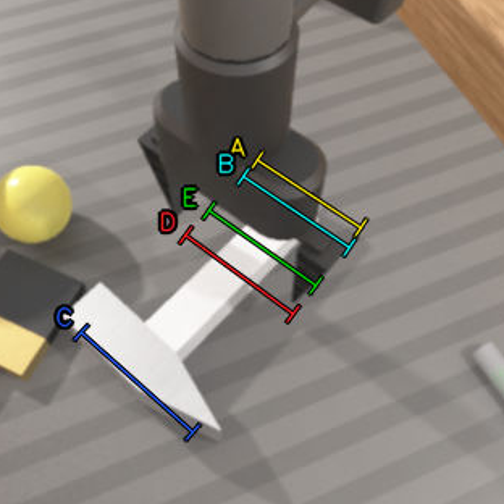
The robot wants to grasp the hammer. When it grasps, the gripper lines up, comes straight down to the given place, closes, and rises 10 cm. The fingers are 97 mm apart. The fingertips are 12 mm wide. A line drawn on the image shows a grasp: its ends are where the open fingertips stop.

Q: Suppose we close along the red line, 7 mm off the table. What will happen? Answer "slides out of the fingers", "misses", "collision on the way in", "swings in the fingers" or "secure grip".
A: swings in the fingers
